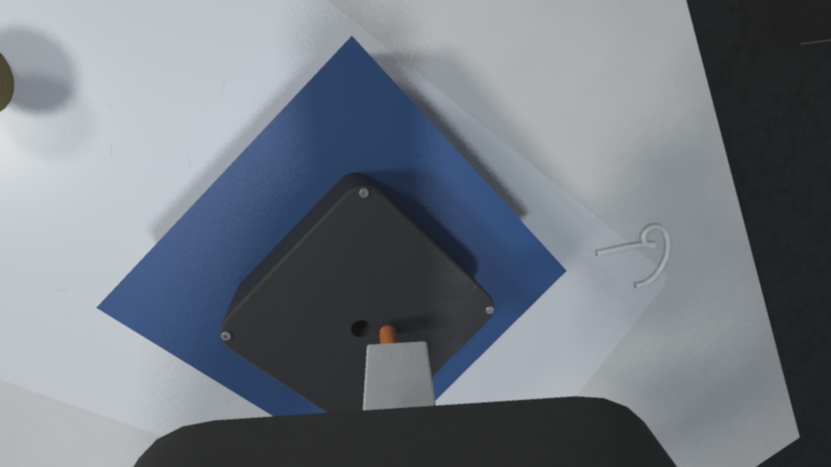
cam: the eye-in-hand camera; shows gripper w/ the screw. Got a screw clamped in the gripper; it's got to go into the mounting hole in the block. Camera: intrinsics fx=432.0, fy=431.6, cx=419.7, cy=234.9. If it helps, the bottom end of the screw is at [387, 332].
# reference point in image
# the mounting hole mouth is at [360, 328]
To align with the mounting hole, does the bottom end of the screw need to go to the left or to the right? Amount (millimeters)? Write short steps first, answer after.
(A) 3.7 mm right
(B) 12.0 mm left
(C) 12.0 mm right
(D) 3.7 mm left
Tip at [387, 332], mounting hole at [360, 328]
Gap along the axis ≈ 5.1 mm
Pushed straight in, it lands at [386, 327]
Its miss has a component of 25.1 px to the right
Scale that way ≈ 2.1 px/mm
Offset = 25.1 / 2.1 = 12.0 mm
Answer: B

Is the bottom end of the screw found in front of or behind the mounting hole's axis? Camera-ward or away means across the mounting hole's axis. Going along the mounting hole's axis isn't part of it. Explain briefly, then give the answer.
Tip at [387, 332], mounting hole at [360, 328]
Gap along the axis ≈ 5.1 mm
Pushed straight in, it lands at [386, 327]
Its miss has a component of 5.6 px away from the viewer
Scale that way ≈ 1.83 px/mm
Offset = 5.6 / 1.83 = 3.1 mm
Answer: behind
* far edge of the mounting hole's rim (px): [362, 336]
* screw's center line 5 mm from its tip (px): [388, 337]
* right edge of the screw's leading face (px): [395, 330]
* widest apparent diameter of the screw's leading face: 16 px
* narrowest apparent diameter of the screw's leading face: 15 px
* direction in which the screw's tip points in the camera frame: [-0.14, -0.22, 0.97]
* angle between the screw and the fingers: 9°
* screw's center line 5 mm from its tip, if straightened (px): [389, 337]
